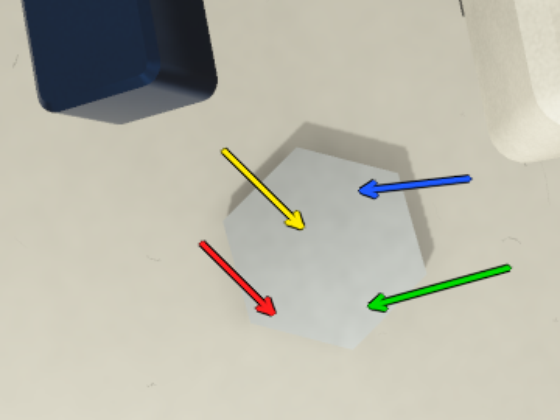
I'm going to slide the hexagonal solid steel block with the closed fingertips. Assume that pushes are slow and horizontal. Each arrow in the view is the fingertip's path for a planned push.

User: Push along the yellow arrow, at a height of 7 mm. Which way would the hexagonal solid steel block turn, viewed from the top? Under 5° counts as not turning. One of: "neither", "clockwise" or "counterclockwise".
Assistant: neither
